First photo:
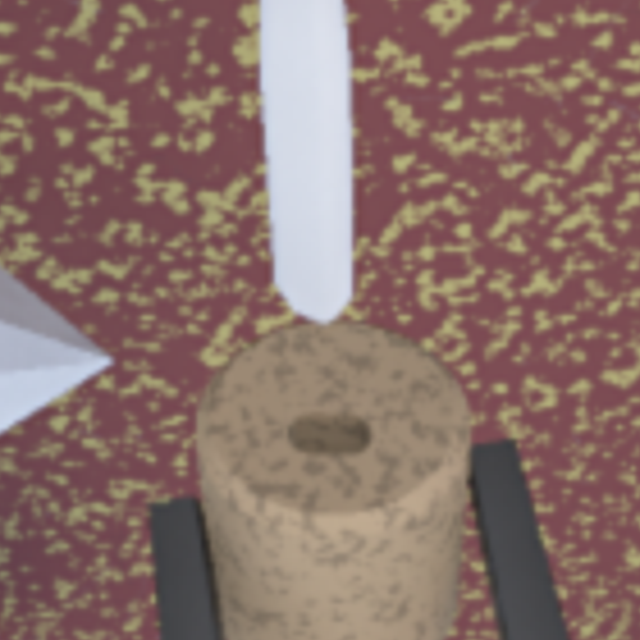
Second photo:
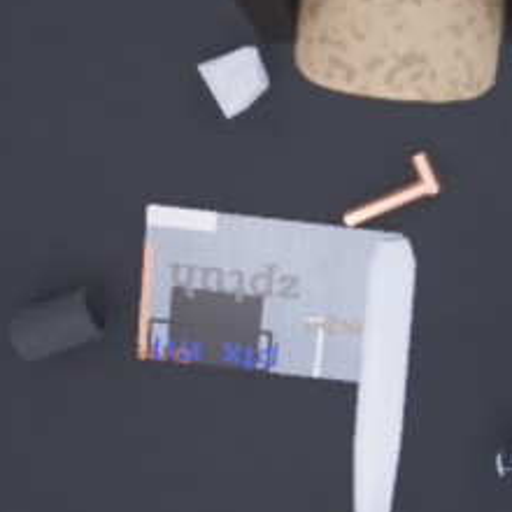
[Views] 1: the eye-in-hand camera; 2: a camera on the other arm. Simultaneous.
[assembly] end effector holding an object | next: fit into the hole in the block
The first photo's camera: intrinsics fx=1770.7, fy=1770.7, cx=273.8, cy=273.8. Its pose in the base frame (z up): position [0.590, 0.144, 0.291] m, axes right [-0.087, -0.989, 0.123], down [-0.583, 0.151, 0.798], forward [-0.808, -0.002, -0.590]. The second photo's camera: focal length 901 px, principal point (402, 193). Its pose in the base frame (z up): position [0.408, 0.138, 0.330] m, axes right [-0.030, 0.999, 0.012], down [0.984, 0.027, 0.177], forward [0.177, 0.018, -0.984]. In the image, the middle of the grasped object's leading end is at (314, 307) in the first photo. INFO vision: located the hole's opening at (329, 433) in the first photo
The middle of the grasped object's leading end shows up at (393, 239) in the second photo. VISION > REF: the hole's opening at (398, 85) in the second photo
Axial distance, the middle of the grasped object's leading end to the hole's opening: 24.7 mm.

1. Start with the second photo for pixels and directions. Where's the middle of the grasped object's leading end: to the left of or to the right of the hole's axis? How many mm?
1.7 mm right

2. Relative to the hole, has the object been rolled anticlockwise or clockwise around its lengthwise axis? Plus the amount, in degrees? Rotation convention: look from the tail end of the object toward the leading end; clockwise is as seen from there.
22 degrees clockwise

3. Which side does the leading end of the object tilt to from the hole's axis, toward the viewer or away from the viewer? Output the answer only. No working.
away

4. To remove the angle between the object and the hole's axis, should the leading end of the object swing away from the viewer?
no

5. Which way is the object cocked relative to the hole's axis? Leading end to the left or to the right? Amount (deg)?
1 degree left

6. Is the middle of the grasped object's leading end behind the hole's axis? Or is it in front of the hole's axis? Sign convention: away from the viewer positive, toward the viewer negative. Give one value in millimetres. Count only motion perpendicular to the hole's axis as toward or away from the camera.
-2.5

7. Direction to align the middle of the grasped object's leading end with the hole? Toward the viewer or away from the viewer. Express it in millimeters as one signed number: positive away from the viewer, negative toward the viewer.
+2.5
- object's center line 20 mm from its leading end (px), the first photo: (309, 180)
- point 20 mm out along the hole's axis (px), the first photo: (327, 317)
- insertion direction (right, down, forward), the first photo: [0.03, 0.68, 0.73]
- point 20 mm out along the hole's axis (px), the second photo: (386, 206)
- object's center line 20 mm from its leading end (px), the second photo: (384, 354)
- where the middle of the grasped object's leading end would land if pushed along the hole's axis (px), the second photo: (408, 89)
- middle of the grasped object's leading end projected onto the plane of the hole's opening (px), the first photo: (318, 453)
